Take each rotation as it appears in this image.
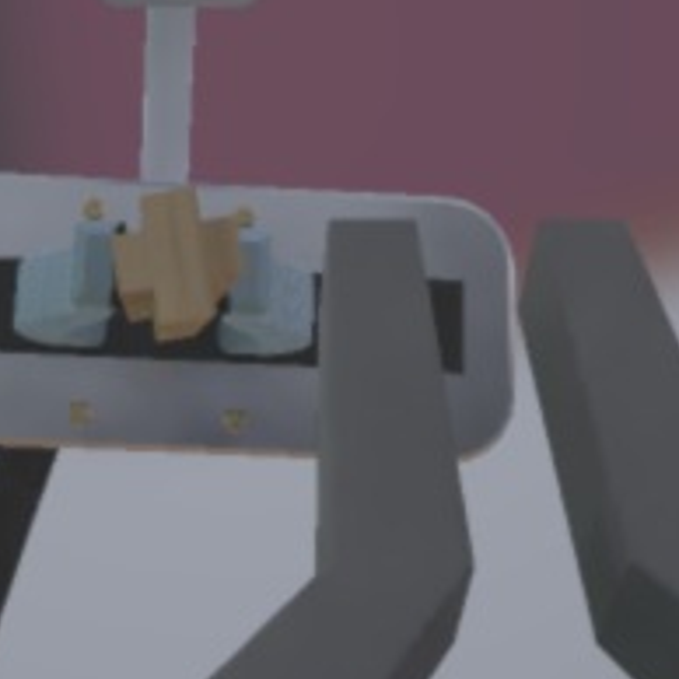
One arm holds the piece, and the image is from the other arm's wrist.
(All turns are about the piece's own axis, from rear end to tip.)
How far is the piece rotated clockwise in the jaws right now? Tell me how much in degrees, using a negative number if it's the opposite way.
-13
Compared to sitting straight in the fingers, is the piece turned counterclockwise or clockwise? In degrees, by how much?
Counterclockwise, 13°
